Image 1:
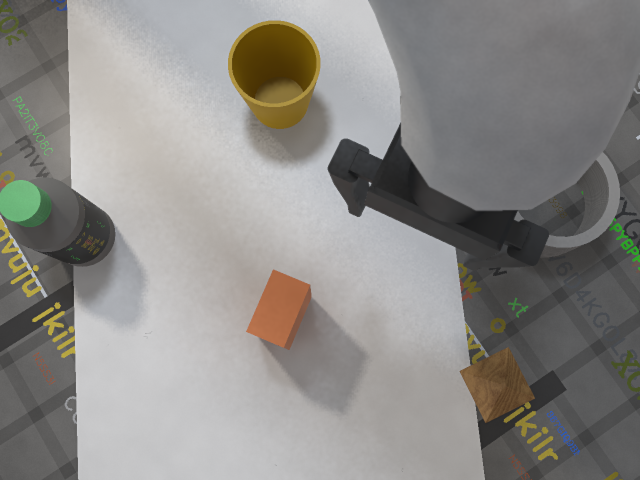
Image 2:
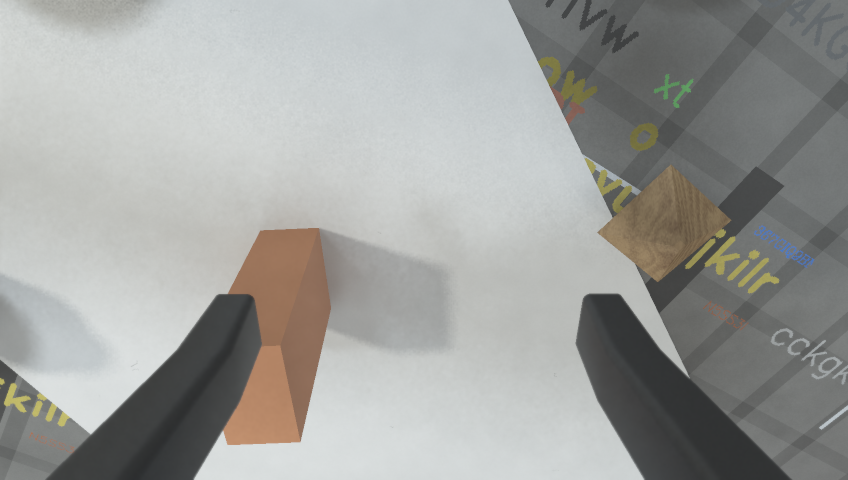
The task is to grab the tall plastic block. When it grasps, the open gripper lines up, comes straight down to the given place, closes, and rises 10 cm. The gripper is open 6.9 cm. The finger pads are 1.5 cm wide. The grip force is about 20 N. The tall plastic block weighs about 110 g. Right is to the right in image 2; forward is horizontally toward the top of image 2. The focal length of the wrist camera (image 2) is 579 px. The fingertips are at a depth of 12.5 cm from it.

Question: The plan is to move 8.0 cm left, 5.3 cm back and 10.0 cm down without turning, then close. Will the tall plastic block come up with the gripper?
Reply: No.

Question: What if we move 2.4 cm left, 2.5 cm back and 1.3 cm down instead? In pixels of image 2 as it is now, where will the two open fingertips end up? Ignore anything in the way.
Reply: (189, 372) and (459, 371)

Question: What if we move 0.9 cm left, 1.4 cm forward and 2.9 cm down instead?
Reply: (243, 204) and (523, 204)

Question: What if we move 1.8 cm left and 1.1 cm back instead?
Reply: (187, 363) and (494, 362)

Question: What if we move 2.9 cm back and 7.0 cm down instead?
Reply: (319, 268) and (519, 267)
